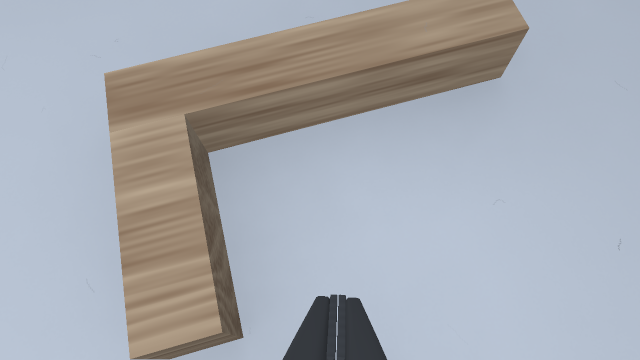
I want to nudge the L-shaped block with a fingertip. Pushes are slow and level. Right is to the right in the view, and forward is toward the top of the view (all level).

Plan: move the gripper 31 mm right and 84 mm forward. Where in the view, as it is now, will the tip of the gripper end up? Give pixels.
(439, 18)

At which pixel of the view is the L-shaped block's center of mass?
(277, 122)

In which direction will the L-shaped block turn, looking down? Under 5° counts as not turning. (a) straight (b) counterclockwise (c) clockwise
b

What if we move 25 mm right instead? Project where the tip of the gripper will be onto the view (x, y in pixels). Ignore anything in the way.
(455, 326)

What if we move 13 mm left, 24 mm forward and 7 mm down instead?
(285, 228)
